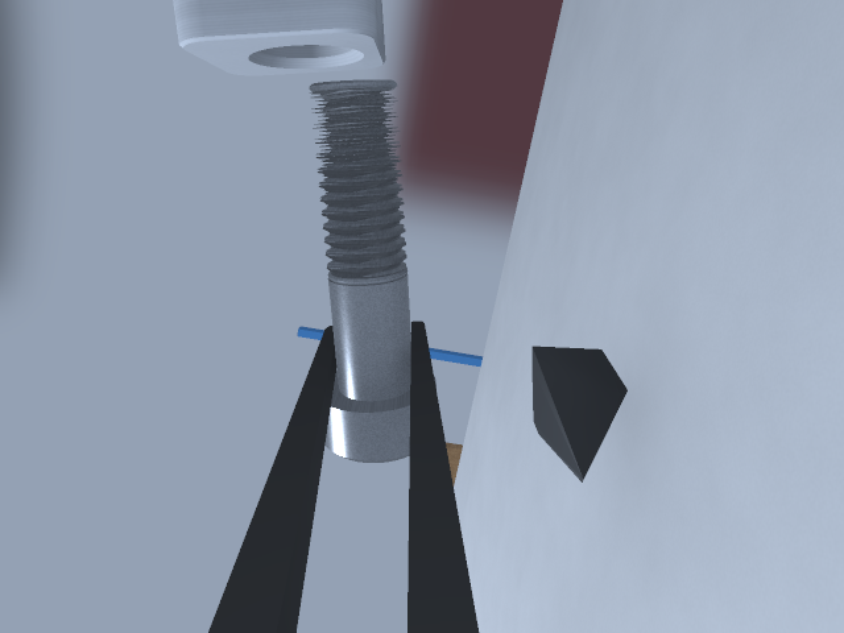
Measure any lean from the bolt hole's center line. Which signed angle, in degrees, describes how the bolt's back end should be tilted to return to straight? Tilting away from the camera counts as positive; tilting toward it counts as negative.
-6°
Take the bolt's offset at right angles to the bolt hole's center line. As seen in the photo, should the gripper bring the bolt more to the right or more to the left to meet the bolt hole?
It should bring it more to the left.
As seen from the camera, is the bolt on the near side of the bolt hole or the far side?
near
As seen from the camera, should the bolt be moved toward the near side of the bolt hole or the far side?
far
